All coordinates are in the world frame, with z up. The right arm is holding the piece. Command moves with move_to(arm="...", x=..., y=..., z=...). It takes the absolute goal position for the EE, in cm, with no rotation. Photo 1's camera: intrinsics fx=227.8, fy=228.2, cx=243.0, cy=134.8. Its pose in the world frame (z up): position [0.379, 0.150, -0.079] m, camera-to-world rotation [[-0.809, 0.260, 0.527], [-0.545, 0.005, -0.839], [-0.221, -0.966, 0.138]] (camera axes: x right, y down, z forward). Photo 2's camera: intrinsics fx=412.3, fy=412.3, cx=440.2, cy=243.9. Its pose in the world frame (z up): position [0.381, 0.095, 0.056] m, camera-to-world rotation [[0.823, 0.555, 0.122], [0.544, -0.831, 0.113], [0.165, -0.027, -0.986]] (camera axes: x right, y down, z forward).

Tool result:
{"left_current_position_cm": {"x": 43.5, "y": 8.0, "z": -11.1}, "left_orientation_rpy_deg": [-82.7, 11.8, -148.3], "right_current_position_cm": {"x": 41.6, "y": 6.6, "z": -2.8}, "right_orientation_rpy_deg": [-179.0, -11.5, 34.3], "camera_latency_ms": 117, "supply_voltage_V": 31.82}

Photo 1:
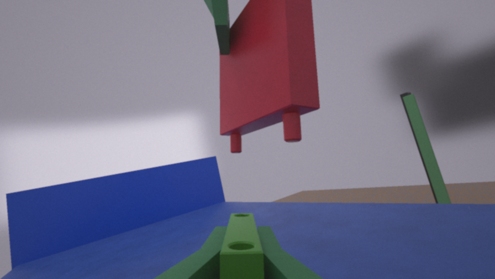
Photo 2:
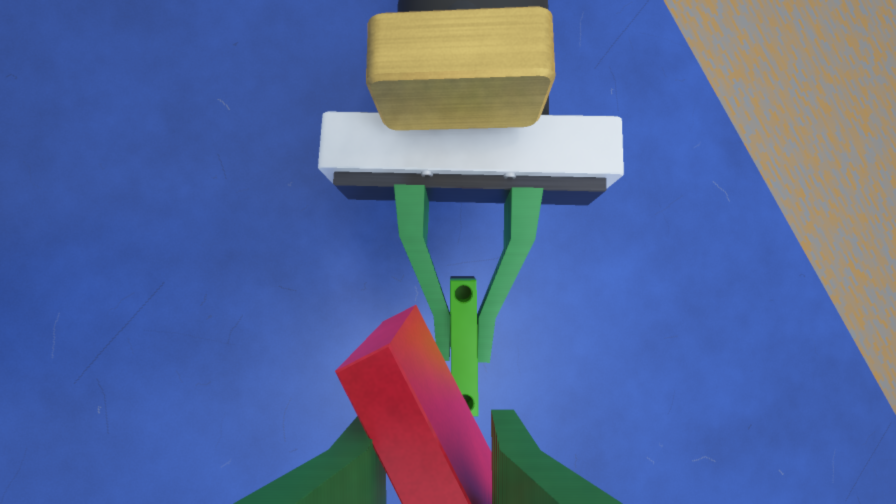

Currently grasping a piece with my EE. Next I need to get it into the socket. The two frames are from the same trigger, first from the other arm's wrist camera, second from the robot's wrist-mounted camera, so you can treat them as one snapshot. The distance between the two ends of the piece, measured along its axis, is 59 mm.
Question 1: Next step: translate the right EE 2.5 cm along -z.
move_to(arm="right", x=41.6, y=6.6, z=-5.3)
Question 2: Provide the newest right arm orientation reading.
[-179.0, -11.5, 34.3]
